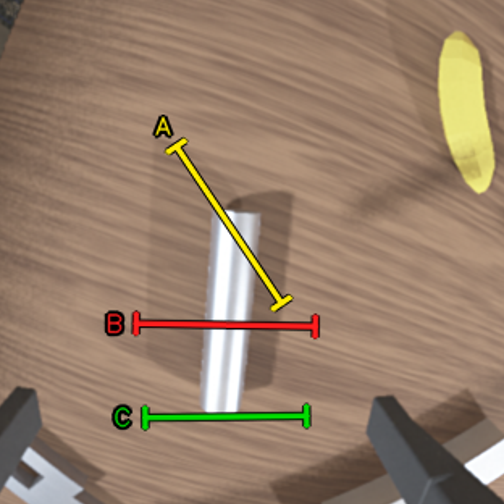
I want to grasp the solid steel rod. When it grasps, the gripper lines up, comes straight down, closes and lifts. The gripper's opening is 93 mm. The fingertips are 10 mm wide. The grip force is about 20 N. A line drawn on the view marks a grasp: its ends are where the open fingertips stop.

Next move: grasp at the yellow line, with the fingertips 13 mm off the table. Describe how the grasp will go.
It slips out as the fingers close.
